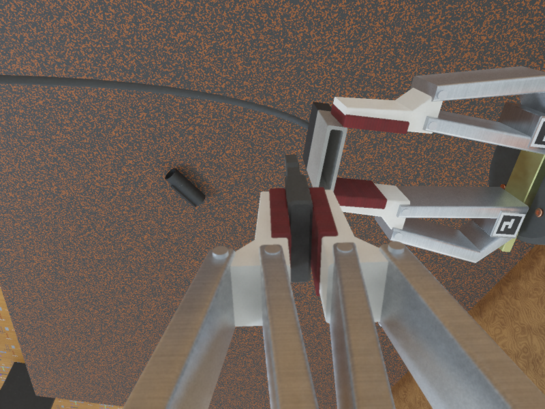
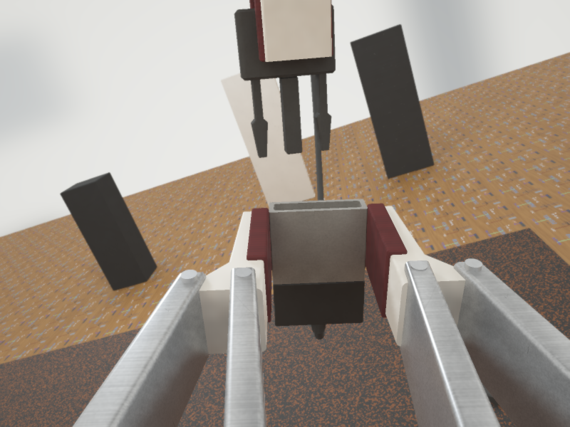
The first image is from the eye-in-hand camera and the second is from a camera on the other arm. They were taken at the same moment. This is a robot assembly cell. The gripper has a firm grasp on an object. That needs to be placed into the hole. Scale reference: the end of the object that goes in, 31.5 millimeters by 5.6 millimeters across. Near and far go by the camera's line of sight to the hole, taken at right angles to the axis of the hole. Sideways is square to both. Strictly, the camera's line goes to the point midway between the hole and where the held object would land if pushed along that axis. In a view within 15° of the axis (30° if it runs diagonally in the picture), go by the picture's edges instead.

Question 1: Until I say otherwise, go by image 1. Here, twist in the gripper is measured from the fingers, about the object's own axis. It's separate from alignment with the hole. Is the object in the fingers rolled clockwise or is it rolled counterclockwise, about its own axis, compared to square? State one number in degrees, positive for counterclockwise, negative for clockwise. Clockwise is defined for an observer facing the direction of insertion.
0

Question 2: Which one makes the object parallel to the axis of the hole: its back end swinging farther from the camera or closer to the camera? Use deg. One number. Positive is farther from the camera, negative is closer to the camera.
-1

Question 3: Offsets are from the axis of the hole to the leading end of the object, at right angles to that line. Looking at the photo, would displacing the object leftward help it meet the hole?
No

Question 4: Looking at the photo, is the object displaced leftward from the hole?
Yes

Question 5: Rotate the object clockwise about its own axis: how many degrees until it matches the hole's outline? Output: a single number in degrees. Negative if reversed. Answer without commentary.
9

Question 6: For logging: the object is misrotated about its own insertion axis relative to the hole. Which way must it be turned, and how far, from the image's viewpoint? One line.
clockwise 9 degrees
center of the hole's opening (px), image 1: (330, 161)
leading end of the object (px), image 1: (290, 182)
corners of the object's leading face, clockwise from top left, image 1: (284, 154), (296, 154), (296, 208), (284, 209)
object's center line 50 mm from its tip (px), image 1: (299, 240)
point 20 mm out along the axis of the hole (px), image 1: (338, 176)
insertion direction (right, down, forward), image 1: [-0.06, -0.44, 0.89]
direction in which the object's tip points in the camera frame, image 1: [-0.03, -0.47, 0.88]
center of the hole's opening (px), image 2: (317, 205)
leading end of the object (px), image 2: (293, 152)
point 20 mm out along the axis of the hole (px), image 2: (316, 153)
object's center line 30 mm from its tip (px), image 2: (288, 74)
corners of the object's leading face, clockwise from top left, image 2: (257, 154), (325, 147), (329, 150), (259, 158)
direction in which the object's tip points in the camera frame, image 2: [0.07, 0.93, 0.36]
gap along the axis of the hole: 15 mm
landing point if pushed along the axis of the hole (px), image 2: (294, 187)
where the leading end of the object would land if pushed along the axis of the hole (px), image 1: (287, 170)
